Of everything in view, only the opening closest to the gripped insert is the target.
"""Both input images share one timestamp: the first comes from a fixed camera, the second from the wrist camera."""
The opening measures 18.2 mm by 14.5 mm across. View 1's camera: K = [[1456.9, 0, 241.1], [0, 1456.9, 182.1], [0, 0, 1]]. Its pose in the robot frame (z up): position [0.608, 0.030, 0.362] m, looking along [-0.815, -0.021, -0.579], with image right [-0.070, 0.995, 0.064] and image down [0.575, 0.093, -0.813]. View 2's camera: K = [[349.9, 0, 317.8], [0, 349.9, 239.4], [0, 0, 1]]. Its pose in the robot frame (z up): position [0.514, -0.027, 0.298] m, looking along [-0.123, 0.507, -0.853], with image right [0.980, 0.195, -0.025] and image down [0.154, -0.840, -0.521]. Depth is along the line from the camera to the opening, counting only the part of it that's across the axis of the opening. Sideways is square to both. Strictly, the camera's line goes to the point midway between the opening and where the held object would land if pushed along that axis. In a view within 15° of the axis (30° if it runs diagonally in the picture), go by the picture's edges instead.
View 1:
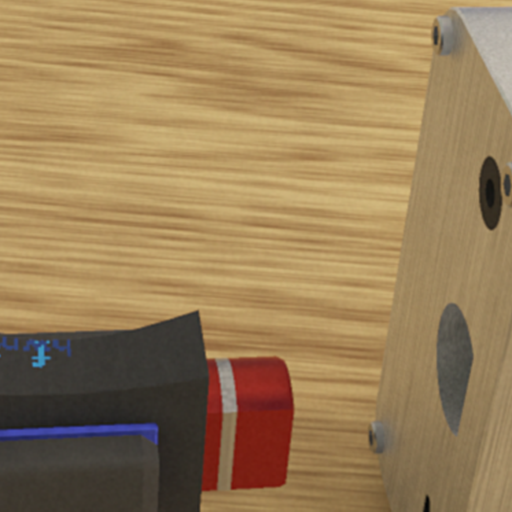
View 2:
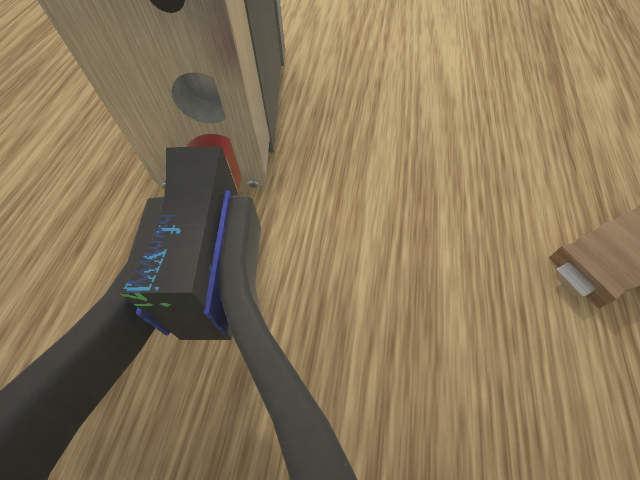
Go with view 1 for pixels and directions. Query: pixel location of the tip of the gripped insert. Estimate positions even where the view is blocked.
x=284, y=421

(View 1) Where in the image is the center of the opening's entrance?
x=455, y=369

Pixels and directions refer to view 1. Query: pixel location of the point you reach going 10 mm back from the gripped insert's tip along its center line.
x=207, y=425

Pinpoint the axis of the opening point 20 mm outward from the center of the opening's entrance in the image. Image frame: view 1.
x=309, y=376

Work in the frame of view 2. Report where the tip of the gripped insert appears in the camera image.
x=218, y=156

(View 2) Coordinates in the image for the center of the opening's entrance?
x=202, y=99

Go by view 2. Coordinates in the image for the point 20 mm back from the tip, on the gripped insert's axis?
x=206, y=217

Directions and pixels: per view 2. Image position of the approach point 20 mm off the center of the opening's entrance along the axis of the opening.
x=190, y=146

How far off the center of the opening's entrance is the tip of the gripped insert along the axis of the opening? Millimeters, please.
24.8 mm

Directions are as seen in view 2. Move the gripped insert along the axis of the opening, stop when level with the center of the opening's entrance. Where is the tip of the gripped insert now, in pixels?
x=230, y=98

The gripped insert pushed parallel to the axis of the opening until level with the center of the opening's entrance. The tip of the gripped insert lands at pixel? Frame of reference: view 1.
x=471, y=412

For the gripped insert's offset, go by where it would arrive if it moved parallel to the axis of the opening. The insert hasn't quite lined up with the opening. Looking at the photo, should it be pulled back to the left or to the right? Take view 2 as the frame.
It should be pulled back to the left.

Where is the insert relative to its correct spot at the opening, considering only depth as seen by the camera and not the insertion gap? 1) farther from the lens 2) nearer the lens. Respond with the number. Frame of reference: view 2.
2

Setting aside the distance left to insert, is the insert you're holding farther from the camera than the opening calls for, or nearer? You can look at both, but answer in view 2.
Nearer
